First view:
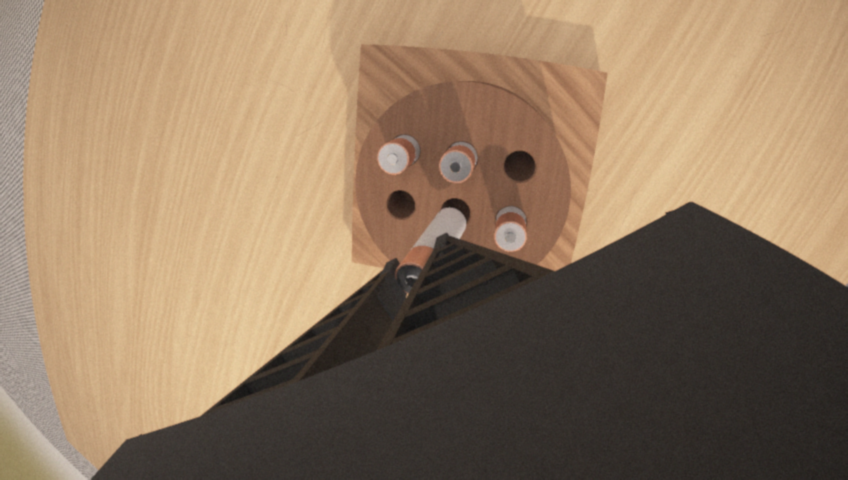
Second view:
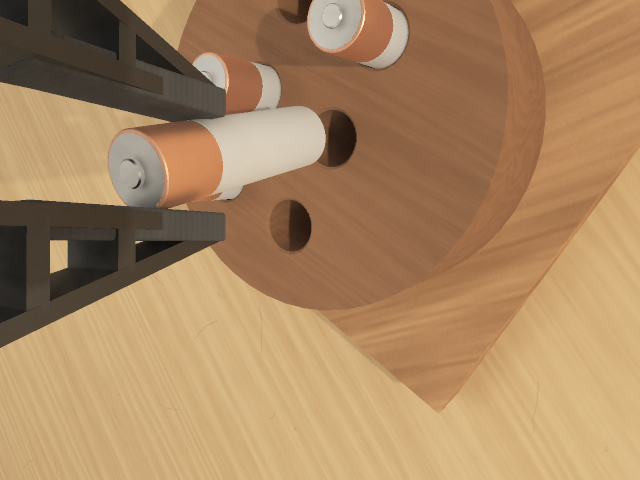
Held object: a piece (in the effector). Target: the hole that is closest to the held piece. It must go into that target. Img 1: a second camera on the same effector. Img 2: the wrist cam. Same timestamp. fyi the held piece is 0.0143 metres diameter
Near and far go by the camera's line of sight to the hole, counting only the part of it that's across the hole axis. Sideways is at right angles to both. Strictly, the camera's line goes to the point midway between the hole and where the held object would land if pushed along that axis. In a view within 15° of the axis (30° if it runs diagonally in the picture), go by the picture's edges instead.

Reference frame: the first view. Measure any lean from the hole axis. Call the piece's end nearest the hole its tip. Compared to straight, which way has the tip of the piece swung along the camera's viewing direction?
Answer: Toward the camera
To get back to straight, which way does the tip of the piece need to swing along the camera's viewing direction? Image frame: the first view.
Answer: Away from the camera
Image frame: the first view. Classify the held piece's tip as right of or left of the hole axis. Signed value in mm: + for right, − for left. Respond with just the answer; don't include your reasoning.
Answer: 0.0
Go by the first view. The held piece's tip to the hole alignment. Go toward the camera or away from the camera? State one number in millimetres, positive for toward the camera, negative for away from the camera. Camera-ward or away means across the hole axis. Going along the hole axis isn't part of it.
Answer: 0.0
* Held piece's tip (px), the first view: [451, 221]
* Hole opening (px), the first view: [455, 212]
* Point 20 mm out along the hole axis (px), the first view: [448, 227]
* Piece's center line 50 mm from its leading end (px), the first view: [413, 280]
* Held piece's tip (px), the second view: [300, 136]
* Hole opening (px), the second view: [330, 138]
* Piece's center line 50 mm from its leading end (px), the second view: [135, 172]
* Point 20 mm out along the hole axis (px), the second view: [283, 134]
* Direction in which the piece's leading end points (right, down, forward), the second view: [0.51, -0.28, 0.81]
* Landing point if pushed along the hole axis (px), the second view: [329, 138]
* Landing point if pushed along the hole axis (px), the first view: [454, 212]
